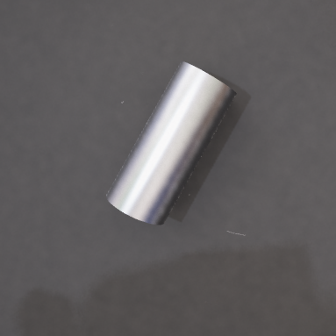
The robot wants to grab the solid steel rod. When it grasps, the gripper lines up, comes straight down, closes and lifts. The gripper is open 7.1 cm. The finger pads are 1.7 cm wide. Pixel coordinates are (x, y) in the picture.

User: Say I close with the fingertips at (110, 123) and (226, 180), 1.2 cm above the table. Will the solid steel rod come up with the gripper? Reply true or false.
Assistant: true
